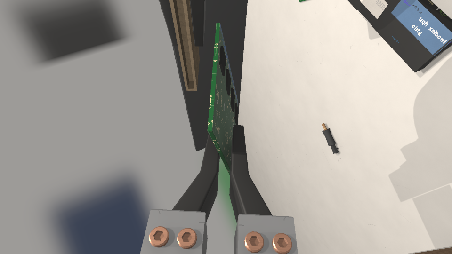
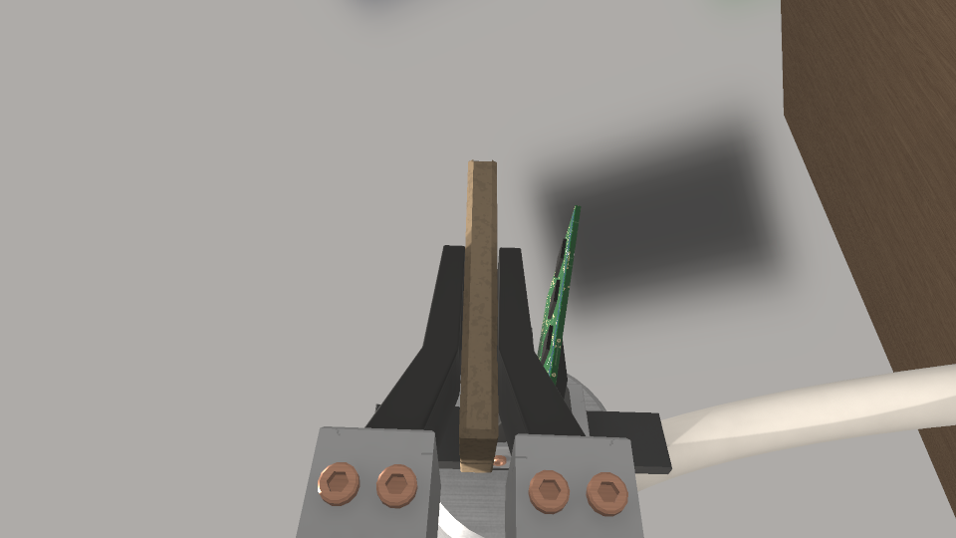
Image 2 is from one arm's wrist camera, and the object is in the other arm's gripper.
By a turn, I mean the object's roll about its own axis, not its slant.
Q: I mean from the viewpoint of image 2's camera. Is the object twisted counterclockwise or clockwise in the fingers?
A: Clockwise
